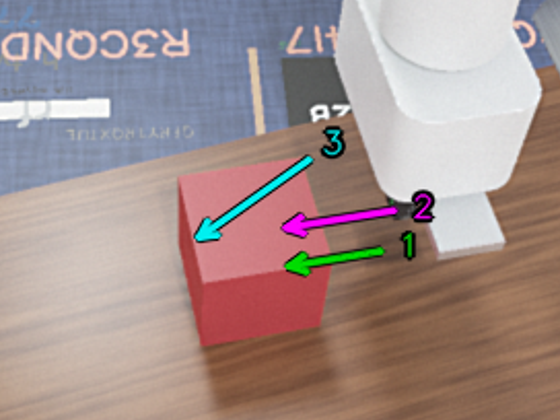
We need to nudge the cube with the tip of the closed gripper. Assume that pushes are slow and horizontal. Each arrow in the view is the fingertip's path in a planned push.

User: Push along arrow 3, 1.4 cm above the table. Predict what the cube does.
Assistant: It slides, and turns counterclockwise by about 40° (seen from above).

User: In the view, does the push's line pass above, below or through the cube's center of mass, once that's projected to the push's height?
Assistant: Above it
